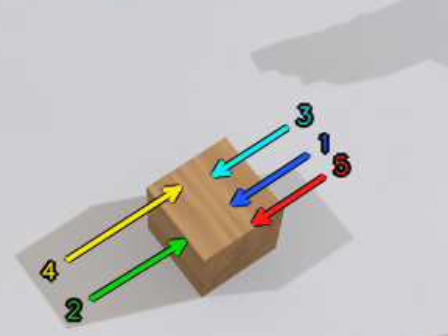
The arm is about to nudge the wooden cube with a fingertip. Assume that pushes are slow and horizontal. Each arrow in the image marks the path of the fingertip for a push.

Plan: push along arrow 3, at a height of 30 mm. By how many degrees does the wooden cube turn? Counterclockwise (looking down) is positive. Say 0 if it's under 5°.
35
